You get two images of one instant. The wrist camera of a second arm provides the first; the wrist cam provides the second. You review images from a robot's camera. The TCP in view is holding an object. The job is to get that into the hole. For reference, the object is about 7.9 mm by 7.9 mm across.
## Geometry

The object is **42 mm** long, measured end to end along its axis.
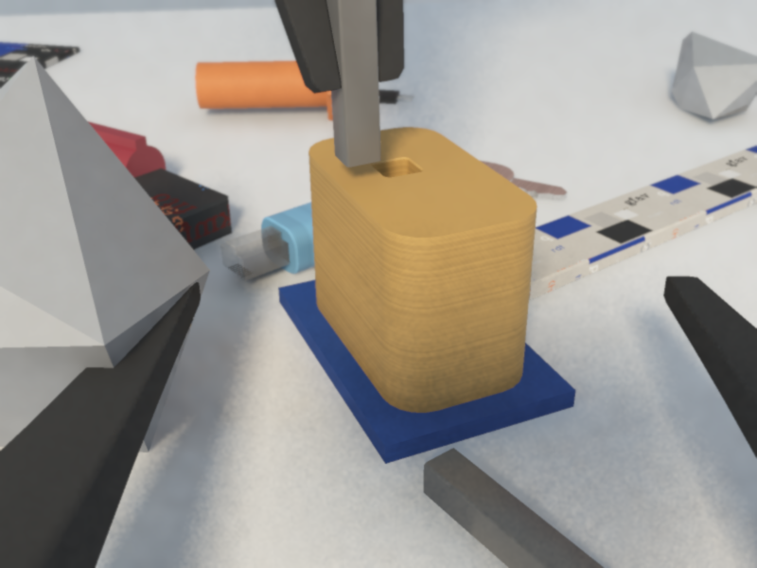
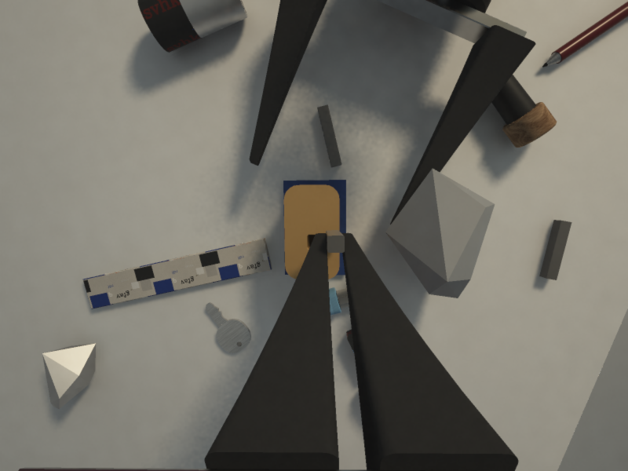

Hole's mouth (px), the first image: (396, 167)
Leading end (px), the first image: (357, 157)
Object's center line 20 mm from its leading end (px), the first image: (353, 64)
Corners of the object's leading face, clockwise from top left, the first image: (333, 154), (367, 147), (382, 160), (347, 167)
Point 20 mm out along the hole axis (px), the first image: (396, 78)
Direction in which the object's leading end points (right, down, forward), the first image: [0.03, 0.85, 0.52]
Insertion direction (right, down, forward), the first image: [0.01, 0.87, 0.50]
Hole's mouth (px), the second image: (314, 242)
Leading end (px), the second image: (332, 236)
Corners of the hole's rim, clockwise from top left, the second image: (307, 234), (322, 234), (322, 249), (307, 249)
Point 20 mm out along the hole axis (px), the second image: (313, 246)
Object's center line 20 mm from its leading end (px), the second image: (333, 239)
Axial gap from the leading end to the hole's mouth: 5 mm
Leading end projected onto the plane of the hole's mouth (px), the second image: (332, 235)
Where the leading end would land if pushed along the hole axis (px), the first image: (358, 181)

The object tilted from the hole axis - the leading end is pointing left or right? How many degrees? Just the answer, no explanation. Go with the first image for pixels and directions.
1° right

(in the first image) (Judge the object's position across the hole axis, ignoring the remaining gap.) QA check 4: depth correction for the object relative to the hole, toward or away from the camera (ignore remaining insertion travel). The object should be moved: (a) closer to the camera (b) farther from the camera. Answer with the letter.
b

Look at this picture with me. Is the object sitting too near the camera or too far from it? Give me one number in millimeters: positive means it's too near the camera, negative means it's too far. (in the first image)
+8 mm

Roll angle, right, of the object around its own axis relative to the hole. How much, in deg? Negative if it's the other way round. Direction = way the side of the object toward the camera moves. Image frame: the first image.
0

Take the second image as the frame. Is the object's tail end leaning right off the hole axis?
Yes

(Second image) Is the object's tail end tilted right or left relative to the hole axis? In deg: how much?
2° right

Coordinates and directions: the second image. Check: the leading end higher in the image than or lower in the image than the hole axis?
Higher

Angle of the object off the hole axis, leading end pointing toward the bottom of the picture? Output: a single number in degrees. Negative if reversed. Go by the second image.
1

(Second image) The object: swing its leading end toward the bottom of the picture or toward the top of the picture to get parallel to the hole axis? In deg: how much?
1° up
